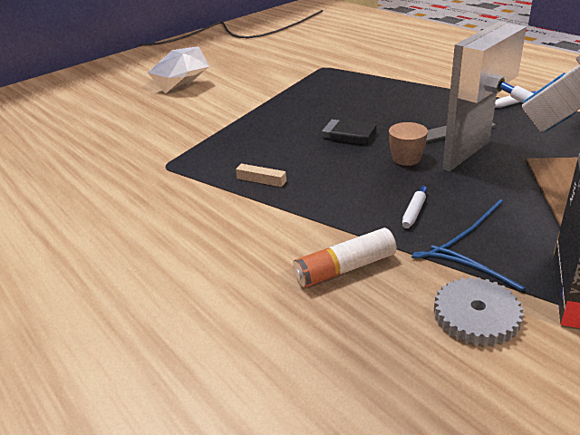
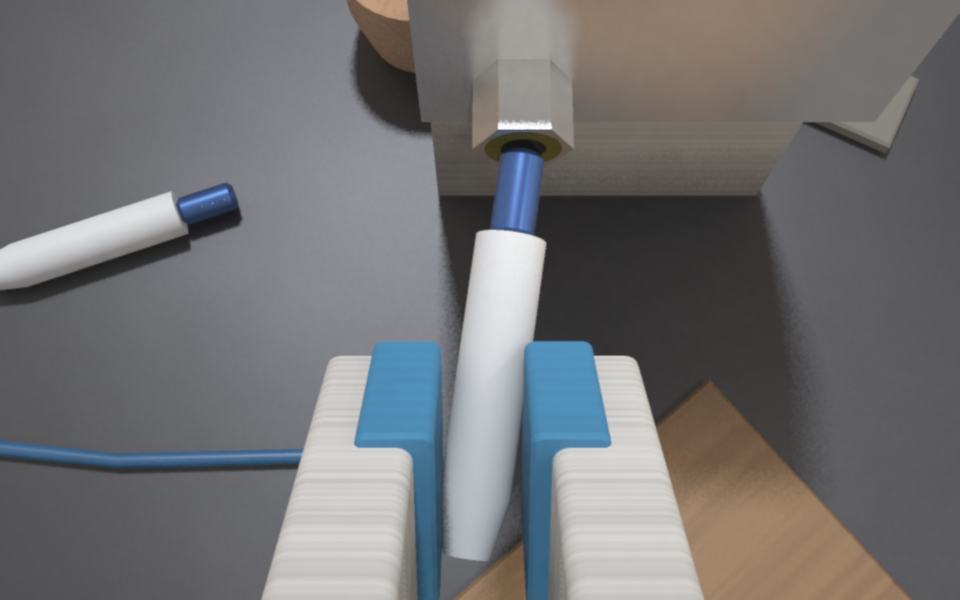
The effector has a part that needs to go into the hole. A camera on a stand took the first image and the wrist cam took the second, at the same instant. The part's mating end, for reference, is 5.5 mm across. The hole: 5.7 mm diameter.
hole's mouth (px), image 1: x=500, y=84
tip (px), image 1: x=501, y=85
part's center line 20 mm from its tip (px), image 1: x=525, y=96
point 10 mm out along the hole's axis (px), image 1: x=514, y=88
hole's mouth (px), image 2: x=523, y=148
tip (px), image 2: x=523, y=152
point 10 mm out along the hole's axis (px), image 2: x=524, y=224
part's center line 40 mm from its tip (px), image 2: x=477, y=476
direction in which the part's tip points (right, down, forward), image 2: [0.14, -0.98, 0.14]
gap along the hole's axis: 0.5 mm
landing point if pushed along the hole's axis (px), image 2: x=523, y=148
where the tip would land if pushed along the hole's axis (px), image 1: x=500, y=84

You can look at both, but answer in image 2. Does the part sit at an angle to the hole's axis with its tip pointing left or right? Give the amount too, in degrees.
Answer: right, 8°

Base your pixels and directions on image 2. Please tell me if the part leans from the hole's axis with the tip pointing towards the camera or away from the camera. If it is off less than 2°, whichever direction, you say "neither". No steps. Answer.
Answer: towards

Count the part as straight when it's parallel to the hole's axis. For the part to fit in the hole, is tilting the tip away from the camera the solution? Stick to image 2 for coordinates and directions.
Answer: Yes

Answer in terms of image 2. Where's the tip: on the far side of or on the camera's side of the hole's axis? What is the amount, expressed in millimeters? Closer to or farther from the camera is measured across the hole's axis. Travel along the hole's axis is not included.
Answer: 0.0 mm
